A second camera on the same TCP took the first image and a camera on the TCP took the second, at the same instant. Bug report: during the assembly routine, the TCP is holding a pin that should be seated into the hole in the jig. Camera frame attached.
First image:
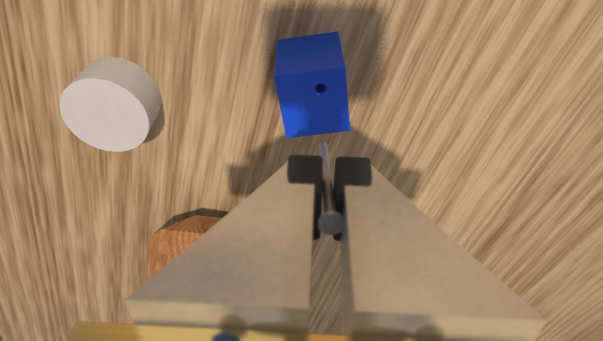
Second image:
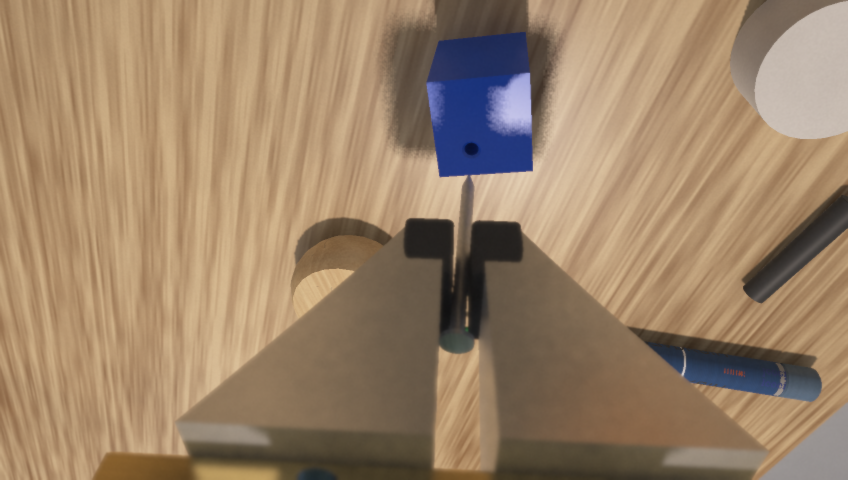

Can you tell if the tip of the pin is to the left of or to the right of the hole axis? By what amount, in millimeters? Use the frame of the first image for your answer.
left, 1 mm
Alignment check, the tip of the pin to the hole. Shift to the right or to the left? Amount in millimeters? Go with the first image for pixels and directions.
right, 1 mm
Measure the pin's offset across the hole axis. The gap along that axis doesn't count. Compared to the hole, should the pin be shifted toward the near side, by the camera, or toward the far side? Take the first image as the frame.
Toward the near side, 6 mm.
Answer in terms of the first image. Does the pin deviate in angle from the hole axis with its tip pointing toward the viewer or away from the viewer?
away
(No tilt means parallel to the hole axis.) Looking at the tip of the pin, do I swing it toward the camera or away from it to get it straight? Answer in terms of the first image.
Toward
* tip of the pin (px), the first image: [322, 140]
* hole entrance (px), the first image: [320, 89]
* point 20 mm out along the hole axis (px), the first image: [323, 117]
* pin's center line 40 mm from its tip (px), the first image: [329, 206]
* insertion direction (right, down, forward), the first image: [-0.01, -0.63, 0.78]
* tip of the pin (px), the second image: [469, 175]
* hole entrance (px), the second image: [471, 150]
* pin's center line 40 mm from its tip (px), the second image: [458, 309]
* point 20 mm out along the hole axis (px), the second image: [467, 186]
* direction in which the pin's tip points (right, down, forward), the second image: [0.10, -0.71, 0.69]
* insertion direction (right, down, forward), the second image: [0.11, -0.58, 0.81]
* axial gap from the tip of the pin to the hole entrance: 25 mm
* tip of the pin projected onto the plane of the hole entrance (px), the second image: [473, 129]
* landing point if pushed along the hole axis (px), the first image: [319, 103]
